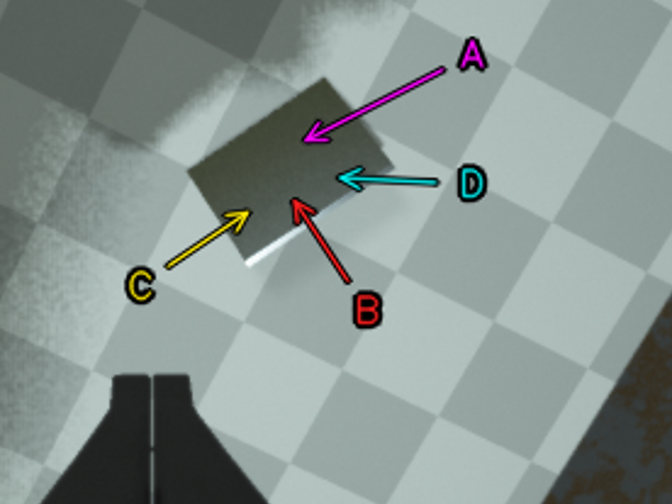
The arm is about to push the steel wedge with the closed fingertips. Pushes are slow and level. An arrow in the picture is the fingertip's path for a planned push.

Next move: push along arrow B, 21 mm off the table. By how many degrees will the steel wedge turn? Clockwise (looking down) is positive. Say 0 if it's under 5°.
23
